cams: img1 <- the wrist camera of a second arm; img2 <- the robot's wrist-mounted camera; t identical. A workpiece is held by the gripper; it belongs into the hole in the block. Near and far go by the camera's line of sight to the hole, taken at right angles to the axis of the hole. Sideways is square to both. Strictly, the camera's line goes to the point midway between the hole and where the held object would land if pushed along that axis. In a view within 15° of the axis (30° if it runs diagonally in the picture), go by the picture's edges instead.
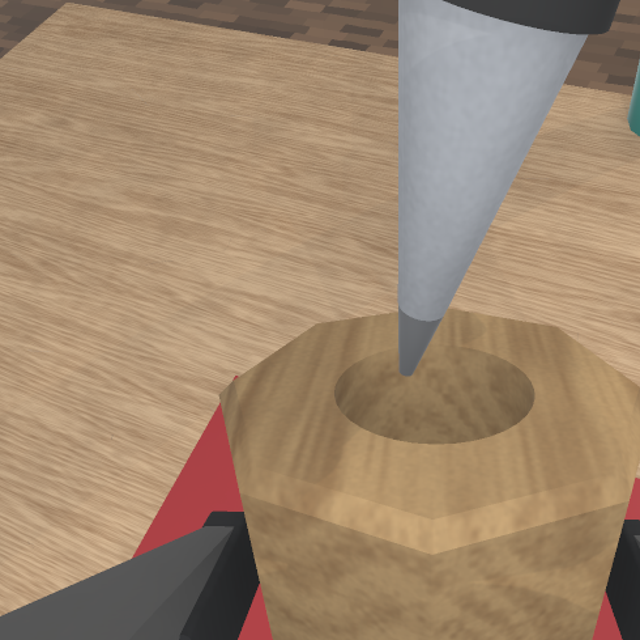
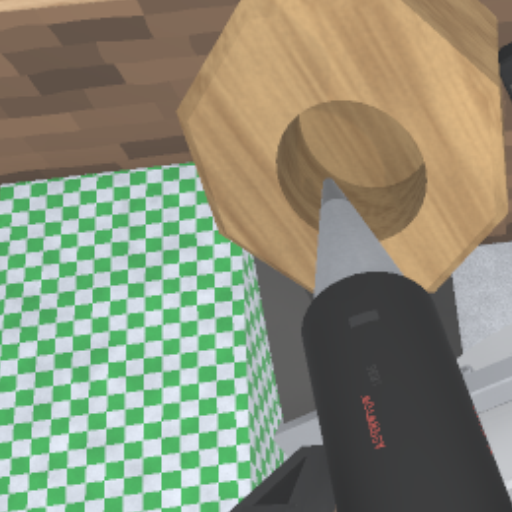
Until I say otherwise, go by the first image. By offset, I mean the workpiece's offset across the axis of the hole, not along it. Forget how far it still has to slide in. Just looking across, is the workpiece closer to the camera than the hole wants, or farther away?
farther away
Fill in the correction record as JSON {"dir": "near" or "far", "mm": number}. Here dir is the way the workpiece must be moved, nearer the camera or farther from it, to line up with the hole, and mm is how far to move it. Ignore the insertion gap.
{"dir": "near", "mm": 1.4}
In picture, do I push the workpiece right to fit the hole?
Yes
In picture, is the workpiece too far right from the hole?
No
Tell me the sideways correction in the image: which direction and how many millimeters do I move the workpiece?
Right, 3.5 mm
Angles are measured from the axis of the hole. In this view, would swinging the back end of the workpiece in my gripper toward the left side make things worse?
No
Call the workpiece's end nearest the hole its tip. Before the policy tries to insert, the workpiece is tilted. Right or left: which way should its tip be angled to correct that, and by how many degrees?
Right, 12 degrees
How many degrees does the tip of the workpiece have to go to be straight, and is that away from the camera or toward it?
12°, toward the camera
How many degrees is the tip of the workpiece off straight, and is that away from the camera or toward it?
12°, away from the camera
